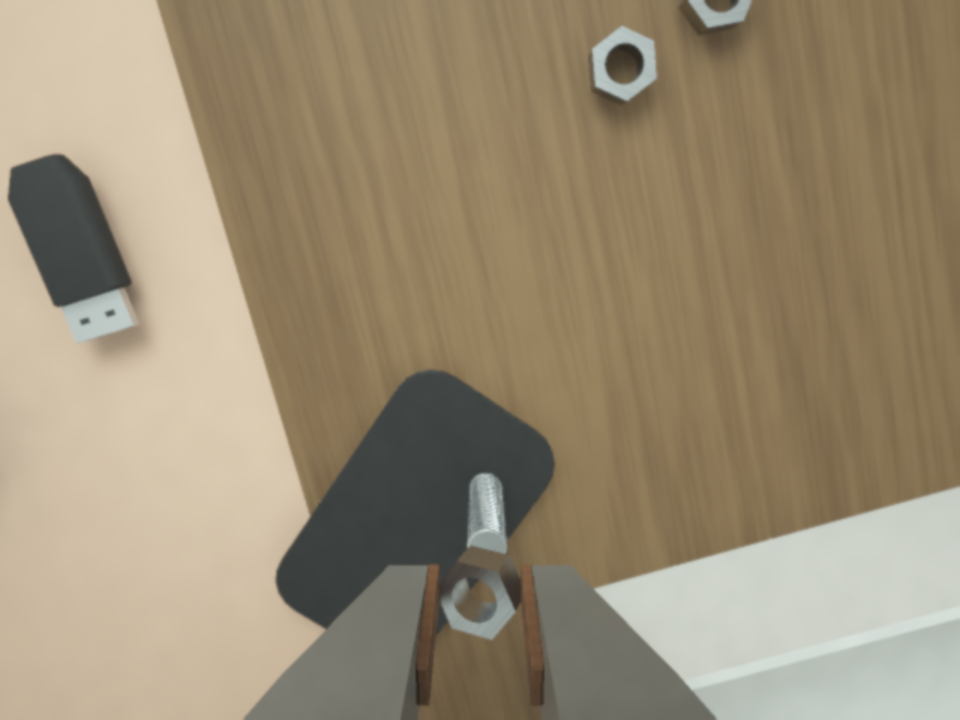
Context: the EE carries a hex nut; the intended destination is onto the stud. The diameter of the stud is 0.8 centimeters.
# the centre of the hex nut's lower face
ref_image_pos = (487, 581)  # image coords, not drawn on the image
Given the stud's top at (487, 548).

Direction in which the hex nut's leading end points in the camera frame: [0.35, -0.18, 0.92]
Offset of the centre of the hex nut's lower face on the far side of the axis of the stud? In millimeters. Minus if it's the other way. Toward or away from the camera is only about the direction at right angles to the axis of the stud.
0
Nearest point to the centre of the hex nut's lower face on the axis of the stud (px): (487, 581)
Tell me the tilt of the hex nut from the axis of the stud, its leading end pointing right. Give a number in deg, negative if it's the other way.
+21
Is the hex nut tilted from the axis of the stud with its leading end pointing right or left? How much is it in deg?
21 deg right
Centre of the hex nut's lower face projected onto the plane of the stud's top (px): (487, 548)
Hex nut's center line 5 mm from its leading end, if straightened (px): (488, 596)
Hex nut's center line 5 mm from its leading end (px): (478, 595)
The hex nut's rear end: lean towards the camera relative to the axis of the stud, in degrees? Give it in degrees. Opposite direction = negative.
+1
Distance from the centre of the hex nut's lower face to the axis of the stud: 0 mm
